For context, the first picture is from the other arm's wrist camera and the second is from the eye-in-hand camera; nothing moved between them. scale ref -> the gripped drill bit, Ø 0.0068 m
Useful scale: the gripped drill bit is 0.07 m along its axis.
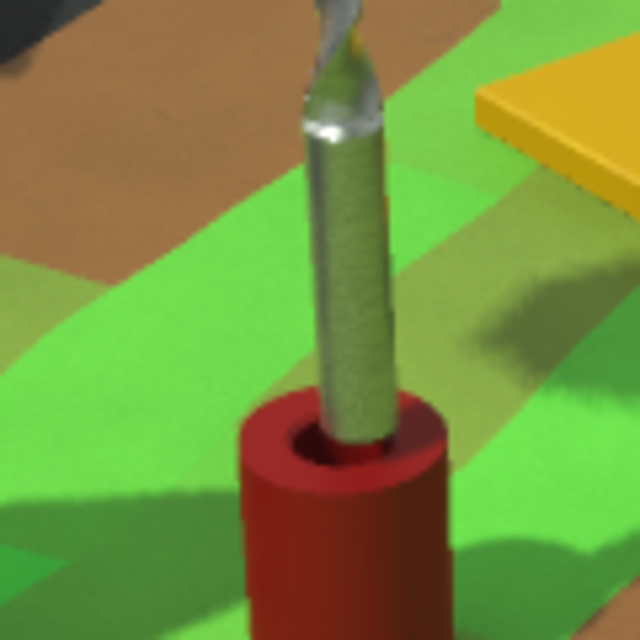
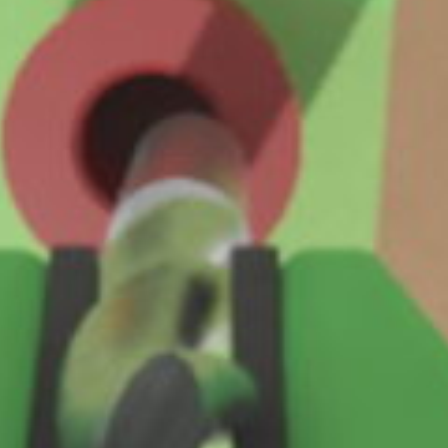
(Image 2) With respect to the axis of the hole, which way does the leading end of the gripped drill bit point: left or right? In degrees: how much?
0 degrees

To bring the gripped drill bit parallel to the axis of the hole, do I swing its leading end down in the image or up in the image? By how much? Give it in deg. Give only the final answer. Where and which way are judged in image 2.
Down, 1 degree

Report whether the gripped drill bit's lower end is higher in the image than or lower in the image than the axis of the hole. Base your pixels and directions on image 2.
Lower
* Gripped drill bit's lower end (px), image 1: (360, 428)
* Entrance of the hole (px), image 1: (342, 437)
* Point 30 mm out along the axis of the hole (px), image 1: (328, 139)
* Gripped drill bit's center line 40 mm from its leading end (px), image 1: (337, 20)
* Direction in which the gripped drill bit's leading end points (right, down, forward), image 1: [-0.03, 0.85, 0.53]
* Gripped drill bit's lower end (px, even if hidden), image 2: (189, 169)
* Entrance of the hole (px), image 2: (151, 144)
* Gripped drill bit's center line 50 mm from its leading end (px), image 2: (167, 330)
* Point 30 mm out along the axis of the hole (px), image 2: (131, 208)
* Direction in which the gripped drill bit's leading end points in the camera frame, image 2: [0.00, -0.25, 0.97]
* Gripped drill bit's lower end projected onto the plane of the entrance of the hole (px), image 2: (190, 165)
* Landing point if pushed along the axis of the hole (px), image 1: (361, 449)
